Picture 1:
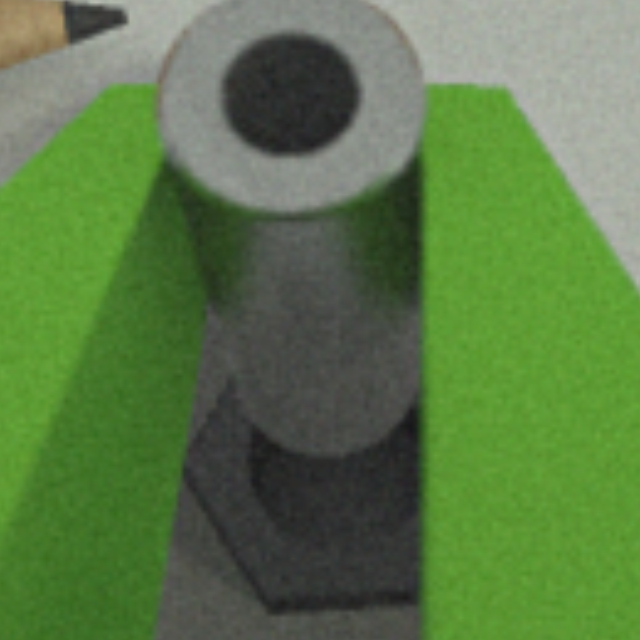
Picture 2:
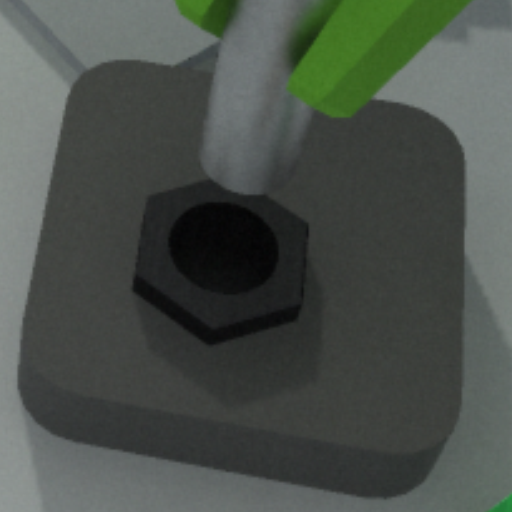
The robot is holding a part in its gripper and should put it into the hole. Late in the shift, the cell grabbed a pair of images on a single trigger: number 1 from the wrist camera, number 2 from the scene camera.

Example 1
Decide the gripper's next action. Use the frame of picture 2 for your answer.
It's lined up and straight, so push it straight in.
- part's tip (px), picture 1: [327, 365]
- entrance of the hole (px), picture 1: [341, 456]
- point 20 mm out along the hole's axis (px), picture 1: [332, 392]
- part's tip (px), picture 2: [247, 154]
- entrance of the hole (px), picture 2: [223, 247]
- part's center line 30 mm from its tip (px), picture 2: [281, 25]
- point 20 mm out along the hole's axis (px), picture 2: [242, 176]
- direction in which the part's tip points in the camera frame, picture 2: [-0.01, 0.63, 0.78]
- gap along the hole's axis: 26 mm
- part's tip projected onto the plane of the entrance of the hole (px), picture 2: [223, 248]
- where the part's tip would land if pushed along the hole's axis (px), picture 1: [339, 454]
